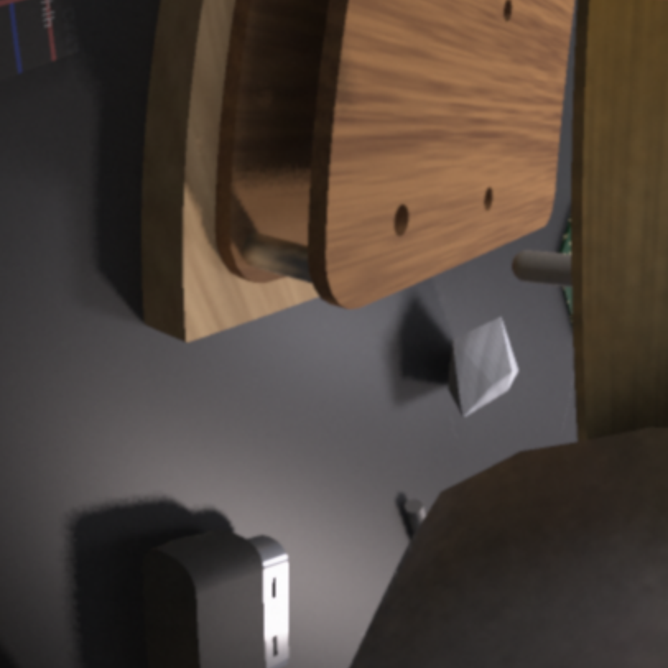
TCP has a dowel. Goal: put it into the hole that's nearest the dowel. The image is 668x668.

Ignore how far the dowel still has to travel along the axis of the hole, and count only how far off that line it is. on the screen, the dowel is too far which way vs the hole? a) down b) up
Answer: a
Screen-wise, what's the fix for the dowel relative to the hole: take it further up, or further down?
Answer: Take it further up on the screen.
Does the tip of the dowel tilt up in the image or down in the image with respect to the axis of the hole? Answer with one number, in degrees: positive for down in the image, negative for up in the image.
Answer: 2
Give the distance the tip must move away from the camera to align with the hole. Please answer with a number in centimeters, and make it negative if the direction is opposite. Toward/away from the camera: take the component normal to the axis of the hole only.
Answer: -0.2
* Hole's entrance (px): (401, 220)
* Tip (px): (512, 264)
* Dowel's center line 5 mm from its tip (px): (545, 268)
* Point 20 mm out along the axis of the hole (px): (523, 241)
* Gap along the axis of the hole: 1.8 cm
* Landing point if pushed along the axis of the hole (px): (403, 244)
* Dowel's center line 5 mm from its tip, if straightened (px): (545, 269)
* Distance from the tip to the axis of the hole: 0.4 cm
